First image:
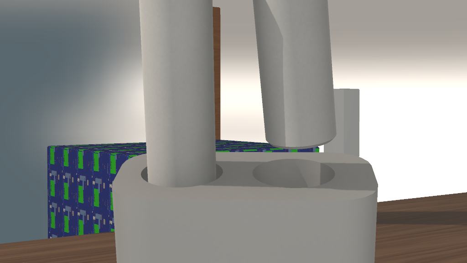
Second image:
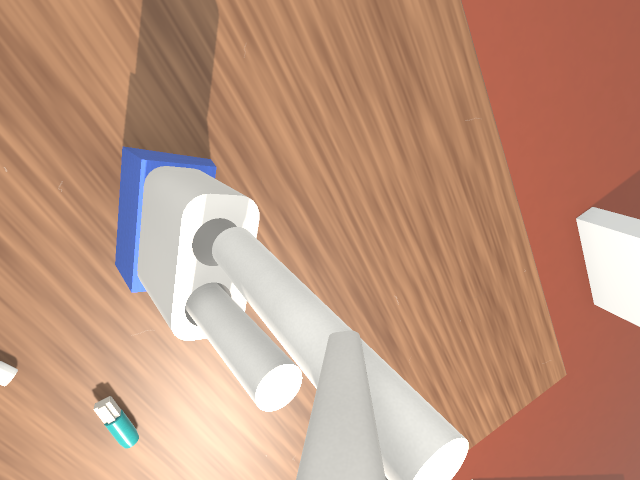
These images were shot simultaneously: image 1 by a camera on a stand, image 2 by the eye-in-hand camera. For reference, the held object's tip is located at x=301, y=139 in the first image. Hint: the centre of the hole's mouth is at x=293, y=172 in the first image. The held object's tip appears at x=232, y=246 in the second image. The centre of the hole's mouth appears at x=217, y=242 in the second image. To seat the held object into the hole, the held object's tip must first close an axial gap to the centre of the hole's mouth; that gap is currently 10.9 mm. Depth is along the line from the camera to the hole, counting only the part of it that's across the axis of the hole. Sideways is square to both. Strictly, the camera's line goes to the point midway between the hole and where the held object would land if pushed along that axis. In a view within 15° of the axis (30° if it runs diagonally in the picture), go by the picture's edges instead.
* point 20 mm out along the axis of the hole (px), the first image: x=294, y=105
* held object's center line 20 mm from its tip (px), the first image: x=295, y=69
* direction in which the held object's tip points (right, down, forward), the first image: [0.10, 0.96, 0.28]
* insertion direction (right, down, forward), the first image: [0.01, 0.95, 0.30]
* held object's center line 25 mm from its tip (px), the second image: x=256, y=272
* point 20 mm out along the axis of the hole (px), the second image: x=235, y=257
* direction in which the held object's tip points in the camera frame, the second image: [-0.54, -0.41, 0.74]
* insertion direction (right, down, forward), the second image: [-0.57, -0.33, 0.75]
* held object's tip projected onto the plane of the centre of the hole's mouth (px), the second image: x=222, y=238
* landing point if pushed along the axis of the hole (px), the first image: x=300, y=175
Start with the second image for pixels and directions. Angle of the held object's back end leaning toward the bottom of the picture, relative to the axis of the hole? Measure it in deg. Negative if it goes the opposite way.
5
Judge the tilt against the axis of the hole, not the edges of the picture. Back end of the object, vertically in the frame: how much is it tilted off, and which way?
5°, down
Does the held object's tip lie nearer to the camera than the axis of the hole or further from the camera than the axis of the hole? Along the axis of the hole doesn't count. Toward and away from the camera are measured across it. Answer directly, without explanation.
further
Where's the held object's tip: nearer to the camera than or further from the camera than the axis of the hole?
further
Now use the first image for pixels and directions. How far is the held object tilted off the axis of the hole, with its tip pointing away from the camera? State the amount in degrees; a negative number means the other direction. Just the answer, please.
-1
